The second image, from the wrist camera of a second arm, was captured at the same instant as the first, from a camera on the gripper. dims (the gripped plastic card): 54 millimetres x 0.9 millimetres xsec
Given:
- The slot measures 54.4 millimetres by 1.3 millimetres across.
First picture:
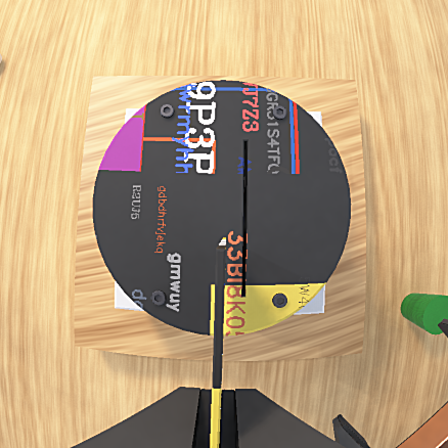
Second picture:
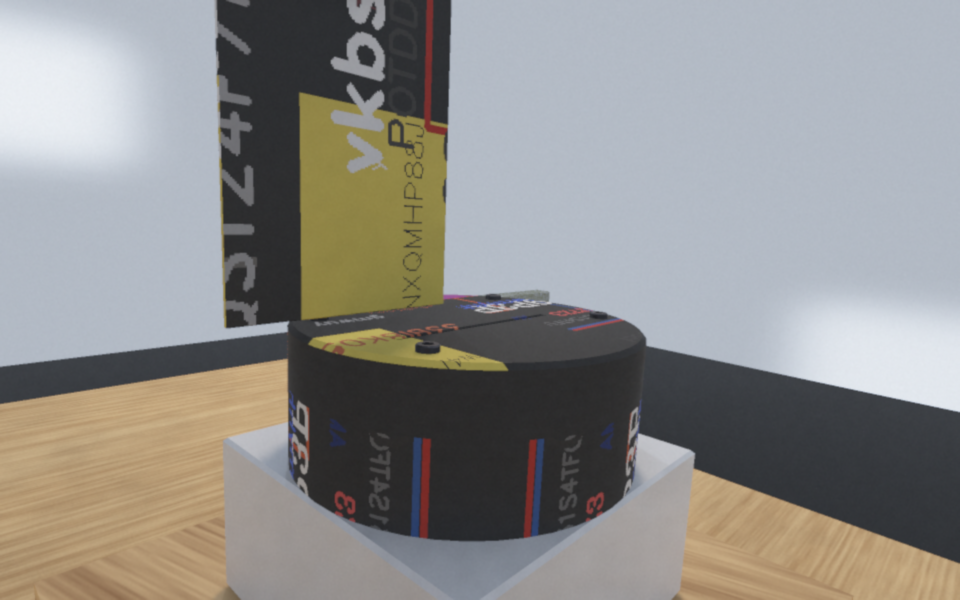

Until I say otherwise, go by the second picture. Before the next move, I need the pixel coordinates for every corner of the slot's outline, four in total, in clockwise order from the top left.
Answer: (397, 337), (538, 314), (542, 315), (400, 338)
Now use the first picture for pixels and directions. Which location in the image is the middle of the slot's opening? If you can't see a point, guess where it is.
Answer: (245, 217)
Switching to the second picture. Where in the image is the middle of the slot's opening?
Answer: (479, 325)
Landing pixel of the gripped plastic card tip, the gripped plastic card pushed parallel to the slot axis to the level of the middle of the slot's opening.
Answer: (351, 337)
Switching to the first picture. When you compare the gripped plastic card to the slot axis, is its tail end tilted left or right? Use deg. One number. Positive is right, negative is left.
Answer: -1
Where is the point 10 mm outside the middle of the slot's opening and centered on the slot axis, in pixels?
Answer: (247, 216)
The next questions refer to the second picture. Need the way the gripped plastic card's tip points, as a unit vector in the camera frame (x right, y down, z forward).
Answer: [-0.04, 0.99, 0.14]
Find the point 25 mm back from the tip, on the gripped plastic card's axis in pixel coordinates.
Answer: (352, 197)
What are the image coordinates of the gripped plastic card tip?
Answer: (351, 314)
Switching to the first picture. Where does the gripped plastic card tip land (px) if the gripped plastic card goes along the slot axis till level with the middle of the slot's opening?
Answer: (222, 314)
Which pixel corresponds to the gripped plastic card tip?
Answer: (222, 318)
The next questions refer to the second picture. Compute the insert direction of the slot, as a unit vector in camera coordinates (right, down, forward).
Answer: [-0.05, 0.99, 0.15]
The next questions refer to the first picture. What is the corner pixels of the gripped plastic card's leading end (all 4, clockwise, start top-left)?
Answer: (223, 241), (225, 242), (221, 387), (218, 387)
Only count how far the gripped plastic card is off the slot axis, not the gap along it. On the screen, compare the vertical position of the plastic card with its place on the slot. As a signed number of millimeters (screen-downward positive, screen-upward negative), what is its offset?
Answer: +33.7 mm
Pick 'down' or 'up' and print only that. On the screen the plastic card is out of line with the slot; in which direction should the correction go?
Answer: up
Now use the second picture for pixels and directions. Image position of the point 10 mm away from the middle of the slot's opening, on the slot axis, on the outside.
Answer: (481, 286)
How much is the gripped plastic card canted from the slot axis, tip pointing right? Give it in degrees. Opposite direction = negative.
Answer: 0
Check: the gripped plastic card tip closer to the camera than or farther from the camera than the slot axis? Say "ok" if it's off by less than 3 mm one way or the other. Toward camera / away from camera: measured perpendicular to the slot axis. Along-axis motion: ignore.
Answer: closer
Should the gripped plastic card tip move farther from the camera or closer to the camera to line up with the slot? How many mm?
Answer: 17.2 mm farther
